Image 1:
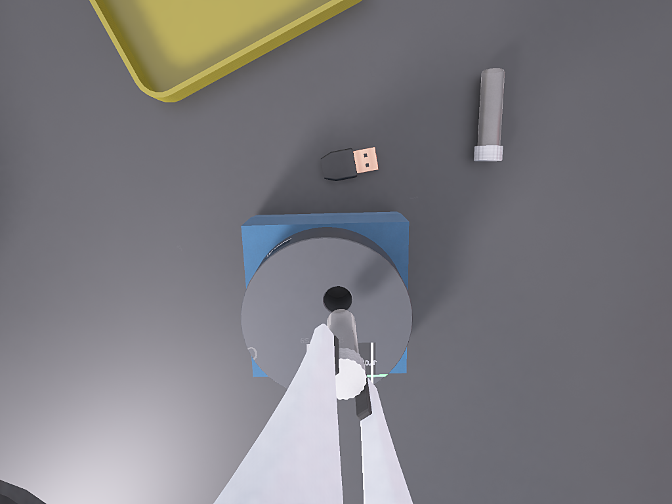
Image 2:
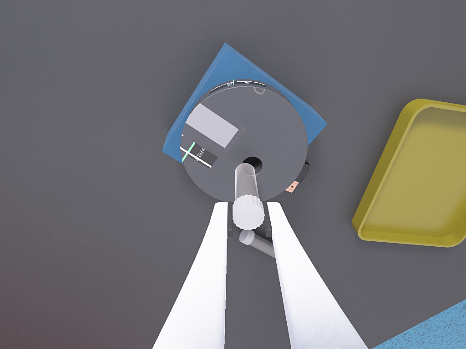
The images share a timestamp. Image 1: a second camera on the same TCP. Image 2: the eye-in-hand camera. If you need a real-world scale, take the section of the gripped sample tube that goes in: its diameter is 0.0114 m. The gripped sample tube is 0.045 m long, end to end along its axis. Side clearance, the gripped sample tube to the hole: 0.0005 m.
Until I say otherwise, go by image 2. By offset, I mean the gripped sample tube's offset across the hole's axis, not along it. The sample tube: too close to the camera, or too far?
Too close

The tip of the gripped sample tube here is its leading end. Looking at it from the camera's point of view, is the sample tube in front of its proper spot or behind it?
front

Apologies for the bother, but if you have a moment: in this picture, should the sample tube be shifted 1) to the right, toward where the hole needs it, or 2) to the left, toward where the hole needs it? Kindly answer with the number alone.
1

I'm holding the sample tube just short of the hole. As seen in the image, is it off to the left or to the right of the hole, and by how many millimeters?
To the left, 4.6 mm
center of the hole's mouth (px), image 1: [338, 300]
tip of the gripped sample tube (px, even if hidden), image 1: [341, 321]
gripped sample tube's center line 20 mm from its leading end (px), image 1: [342, 342]
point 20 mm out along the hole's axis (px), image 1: [338, 318]
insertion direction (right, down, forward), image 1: [-0.01, -0.24, 0.97]
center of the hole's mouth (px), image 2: [252, 166]
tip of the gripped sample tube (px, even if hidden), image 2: [244, 171]
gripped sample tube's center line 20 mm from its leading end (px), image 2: [246, 188]
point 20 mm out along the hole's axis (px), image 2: [254, 182]
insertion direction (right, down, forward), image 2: [0.00, -0.46, 0.89]
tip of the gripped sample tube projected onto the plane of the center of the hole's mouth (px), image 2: [244, 163]
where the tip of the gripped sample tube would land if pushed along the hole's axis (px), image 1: [340, 311]
